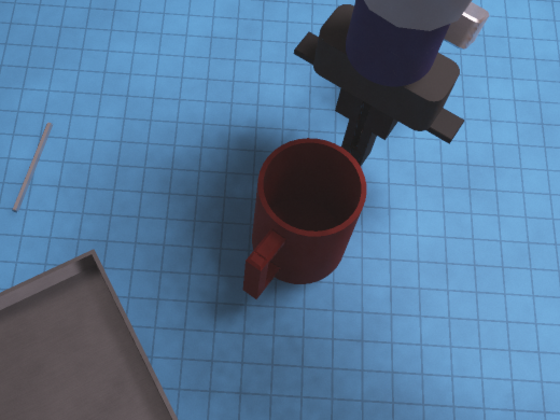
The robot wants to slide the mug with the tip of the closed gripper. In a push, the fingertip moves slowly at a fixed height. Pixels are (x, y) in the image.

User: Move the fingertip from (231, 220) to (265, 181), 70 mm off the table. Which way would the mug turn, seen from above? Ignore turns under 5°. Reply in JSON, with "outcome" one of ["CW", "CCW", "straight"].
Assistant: {"outcome": "CW"}
